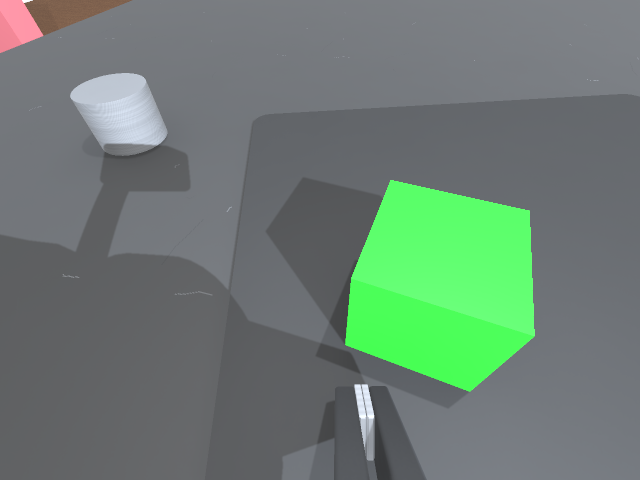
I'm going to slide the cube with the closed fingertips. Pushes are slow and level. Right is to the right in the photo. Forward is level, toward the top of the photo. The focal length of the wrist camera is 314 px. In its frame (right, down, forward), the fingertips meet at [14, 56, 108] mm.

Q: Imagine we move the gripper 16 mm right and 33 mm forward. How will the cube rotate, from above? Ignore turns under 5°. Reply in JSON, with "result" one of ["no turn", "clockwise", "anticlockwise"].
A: {"result": "clockwise"}
